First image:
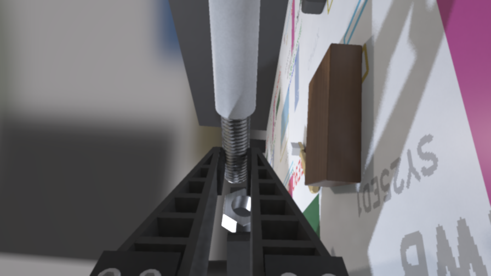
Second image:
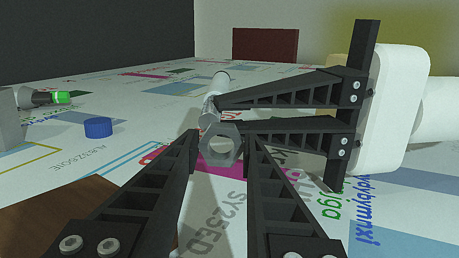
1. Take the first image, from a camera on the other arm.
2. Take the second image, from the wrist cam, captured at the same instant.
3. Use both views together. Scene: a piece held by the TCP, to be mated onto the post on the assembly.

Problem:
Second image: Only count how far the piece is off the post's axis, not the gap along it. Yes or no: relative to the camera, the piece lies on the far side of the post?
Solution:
Yes
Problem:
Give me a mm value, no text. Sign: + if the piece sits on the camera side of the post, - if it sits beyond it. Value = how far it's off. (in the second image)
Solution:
-2.8
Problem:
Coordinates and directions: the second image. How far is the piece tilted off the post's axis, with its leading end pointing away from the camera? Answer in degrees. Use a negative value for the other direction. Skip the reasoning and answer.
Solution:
+7
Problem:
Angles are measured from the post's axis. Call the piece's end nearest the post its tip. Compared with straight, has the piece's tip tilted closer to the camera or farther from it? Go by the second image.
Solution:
Farther from the camera.
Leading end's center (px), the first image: [243, 206]
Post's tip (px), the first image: [236, 174]
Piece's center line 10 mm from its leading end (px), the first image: [241, 217]
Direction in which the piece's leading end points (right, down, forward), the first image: [0.13, -0.73, -0.67]
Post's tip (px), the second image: [208, 122]
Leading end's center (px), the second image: [221, 141]
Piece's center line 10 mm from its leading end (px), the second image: [221, 147]
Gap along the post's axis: 14.2 mm
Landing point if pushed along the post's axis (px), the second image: [223, 130]
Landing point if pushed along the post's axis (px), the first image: [244, 187]
